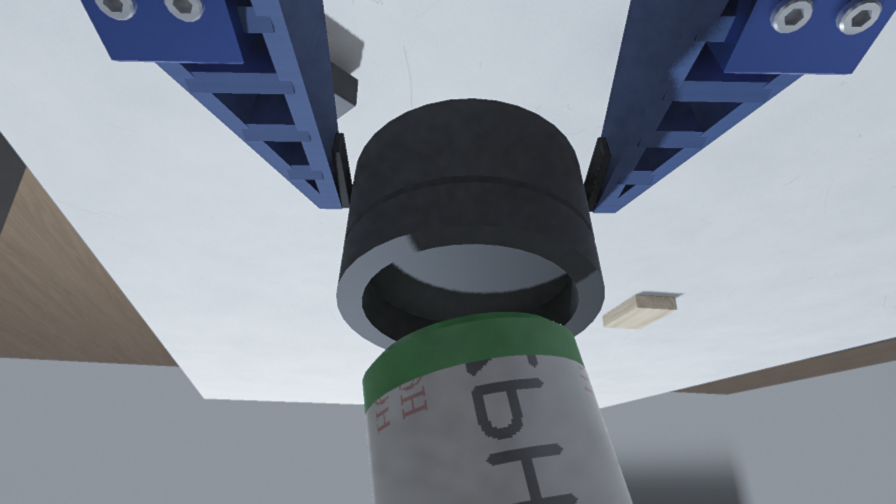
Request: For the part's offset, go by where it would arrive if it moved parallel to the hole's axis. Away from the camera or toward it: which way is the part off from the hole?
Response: toward
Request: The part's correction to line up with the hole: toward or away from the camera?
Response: Away
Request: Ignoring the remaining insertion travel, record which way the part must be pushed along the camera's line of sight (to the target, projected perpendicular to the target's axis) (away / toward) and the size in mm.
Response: Away, 2.7 mm
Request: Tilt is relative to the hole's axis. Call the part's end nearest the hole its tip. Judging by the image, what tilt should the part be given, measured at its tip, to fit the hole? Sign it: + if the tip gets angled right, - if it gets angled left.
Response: 10°
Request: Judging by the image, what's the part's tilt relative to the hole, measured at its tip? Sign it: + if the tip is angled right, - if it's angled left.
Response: -10°
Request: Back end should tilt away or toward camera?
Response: toward
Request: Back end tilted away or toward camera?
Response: away
